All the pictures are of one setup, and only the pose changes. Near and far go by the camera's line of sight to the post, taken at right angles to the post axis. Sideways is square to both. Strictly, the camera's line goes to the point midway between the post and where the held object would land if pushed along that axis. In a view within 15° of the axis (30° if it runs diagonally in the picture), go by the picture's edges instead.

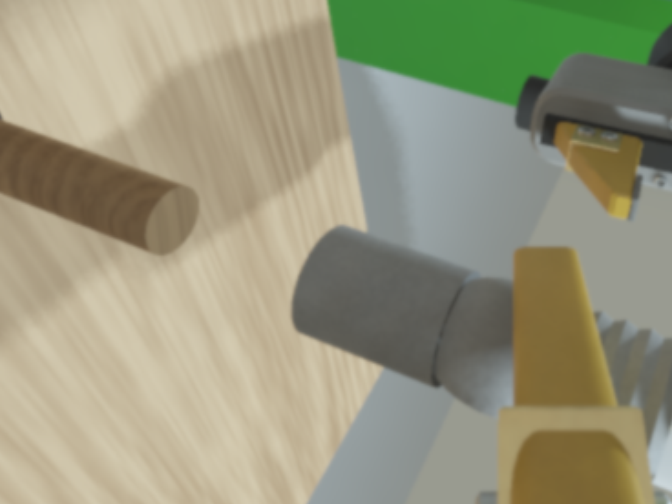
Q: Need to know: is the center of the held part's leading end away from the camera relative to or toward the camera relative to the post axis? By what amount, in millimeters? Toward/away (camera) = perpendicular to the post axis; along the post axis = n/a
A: 0.0 mm

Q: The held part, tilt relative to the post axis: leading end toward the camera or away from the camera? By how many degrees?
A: 0 degrees

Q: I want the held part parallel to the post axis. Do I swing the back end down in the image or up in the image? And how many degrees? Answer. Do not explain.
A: 0 degrees

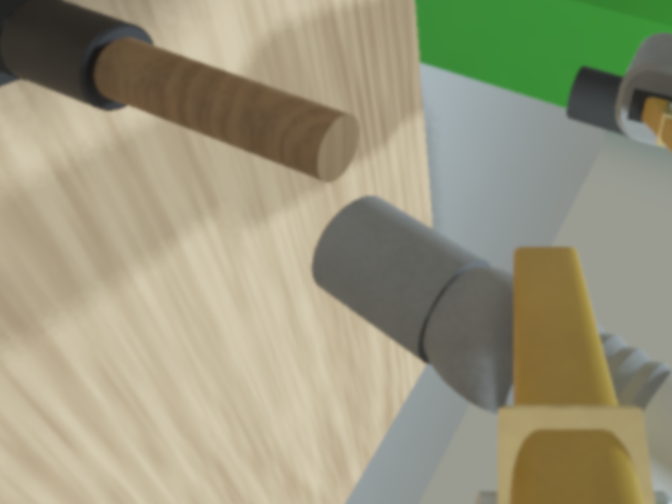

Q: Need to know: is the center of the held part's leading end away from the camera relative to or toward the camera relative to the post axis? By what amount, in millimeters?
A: away, 4.1 mm

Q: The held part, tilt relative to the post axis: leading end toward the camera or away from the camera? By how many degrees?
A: away, 10 degrees

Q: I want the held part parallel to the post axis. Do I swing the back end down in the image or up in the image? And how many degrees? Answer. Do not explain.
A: up, 8 degrees

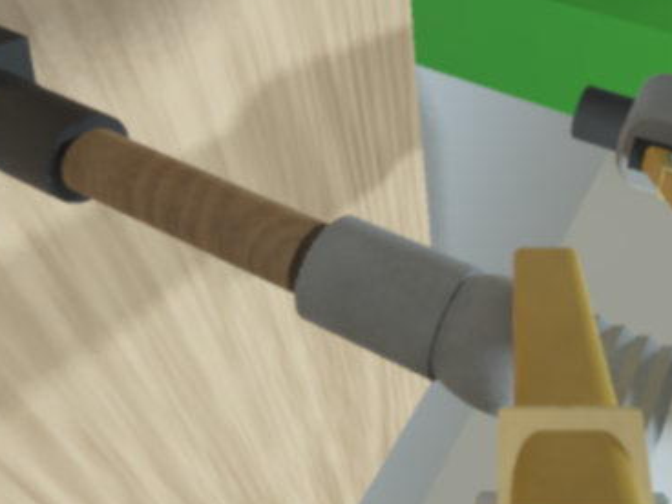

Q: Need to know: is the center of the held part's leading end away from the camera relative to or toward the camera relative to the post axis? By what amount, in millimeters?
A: 0.0 mm

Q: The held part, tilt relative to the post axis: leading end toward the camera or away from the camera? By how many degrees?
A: 0 degrees

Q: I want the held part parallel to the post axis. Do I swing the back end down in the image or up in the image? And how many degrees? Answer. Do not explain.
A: 0 degrees
